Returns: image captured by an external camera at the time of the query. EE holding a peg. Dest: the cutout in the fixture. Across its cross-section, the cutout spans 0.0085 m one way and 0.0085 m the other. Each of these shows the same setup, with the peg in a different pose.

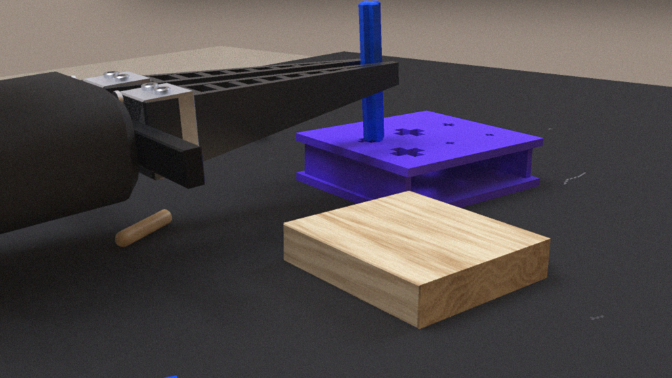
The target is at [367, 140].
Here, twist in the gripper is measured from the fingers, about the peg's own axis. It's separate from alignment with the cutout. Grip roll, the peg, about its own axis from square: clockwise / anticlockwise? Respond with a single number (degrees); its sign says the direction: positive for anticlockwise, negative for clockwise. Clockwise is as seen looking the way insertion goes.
-6

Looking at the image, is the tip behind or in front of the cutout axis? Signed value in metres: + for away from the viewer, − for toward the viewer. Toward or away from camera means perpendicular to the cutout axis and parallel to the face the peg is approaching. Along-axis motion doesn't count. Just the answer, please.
-0.0011

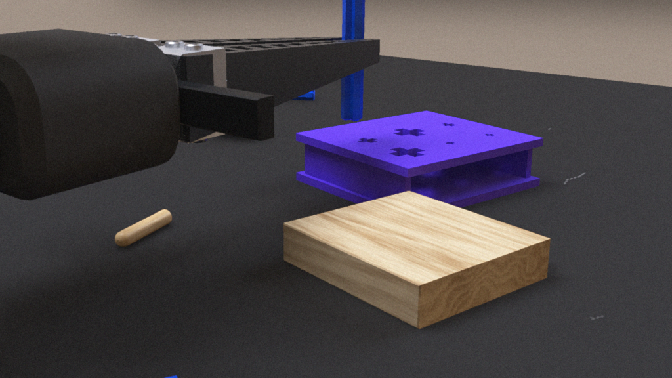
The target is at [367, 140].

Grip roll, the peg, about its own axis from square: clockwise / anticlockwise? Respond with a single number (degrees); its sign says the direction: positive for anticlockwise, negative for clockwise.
-26

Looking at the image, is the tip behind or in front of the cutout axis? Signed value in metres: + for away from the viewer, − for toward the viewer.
-0.0047

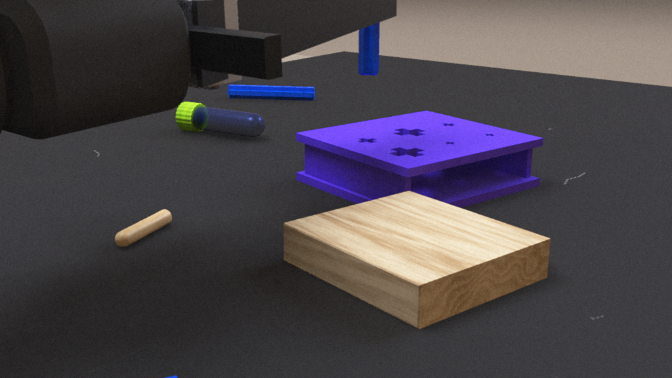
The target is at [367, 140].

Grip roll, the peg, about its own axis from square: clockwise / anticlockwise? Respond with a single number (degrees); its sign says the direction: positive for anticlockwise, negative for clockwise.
-11

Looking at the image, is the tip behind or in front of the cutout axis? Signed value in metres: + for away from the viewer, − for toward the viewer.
0.0000

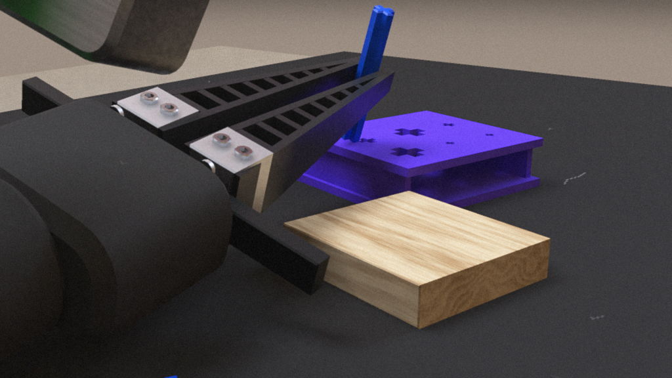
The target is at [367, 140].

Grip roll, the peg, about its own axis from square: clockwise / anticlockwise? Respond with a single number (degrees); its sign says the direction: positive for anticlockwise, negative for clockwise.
-22

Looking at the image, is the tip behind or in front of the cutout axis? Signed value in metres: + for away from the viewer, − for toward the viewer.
-0.0052

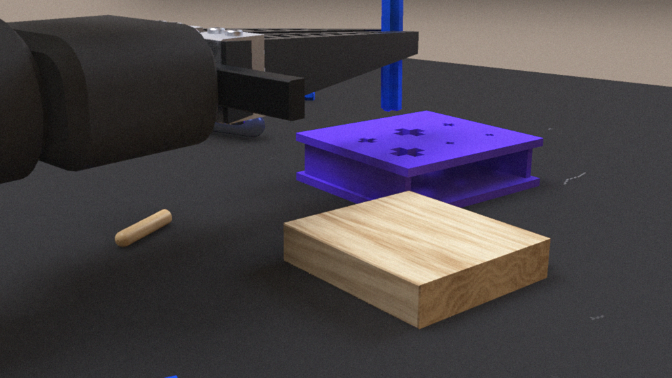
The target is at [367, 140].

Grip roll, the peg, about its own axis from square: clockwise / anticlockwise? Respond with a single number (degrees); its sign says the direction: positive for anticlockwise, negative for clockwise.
7

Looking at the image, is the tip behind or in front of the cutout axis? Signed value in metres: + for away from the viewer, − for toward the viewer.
0.0070

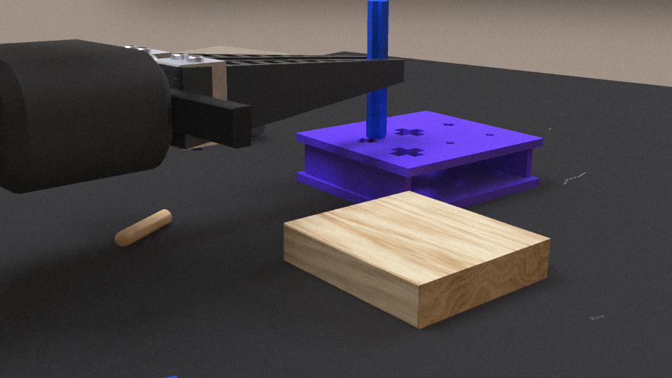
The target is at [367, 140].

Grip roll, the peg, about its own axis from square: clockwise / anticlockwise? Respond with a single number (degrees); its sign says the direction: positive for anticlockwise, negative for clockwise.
-8

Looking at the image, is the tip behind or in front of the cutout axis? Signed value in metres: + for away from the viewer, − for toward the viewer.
0.0007

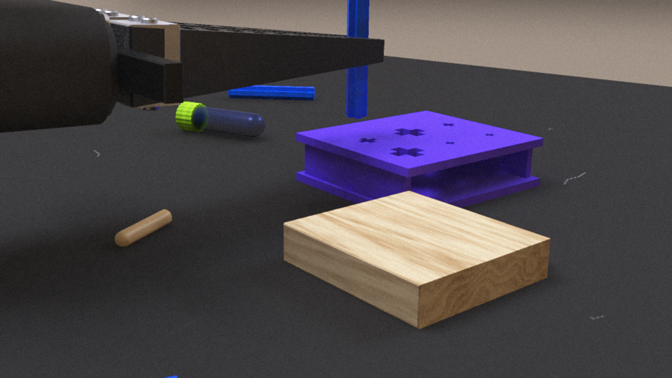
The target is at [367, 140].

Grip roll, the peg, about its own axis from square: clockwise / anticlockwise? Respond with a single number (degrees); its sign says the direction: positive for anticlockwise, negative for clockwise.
-25

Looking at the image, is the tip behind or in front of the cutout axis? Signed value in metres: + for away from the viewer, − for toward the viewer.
0.0052

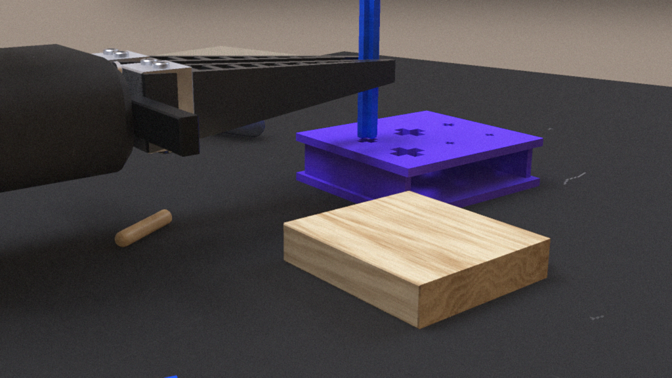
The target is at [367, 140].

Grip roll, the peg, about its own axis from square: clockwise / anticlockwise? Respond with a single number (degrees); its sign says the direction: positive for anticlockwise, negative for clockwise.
0

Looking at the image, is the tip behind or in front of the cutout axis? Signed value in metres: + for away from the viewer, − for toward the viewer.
0.0000
